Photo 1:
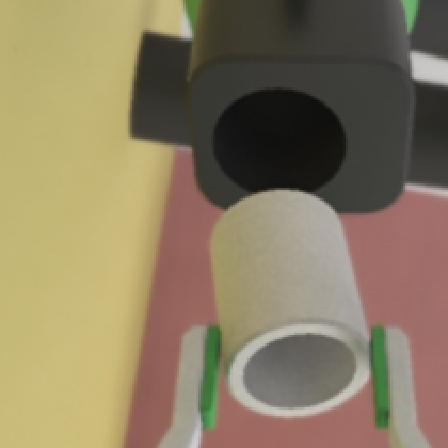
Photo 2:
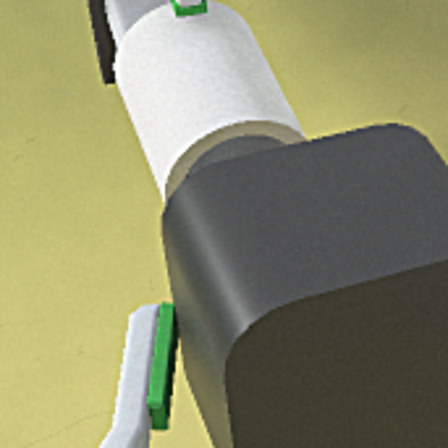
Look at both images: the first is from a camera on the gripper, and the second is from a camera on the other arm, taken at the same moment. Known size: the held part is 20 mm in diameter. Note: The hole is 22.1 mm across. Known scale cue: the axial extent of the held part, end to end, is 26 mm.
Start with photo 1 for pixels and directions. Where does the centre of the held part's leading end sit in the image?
(277, 242)
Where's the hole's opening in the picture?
(279, 146)
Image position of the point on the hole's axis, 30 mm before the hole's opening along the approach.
(276, 273)
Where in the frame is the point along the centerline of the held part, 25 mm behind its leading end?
(299, 367)
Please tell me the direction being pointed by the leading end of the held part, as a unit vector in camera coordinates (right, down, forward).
[-0.16, -0.75, 0.64]
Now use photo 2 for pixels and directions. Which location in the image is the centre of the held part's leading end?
(240, 180)
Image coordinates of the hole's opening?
(303, 291)
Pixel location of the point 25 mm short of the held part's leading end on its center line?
(186, 61)
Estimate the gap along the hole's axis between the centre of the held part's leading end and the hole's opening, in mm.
23 mm
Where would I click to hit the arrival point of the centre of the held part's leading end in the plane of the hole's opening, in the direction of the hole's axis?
(299, 292)
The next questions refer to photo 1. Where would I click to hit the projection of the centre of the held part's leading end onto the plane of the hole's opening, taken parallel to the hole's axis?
(279, 148)
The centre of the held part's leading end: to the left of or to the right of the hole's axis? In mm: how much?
0 mm
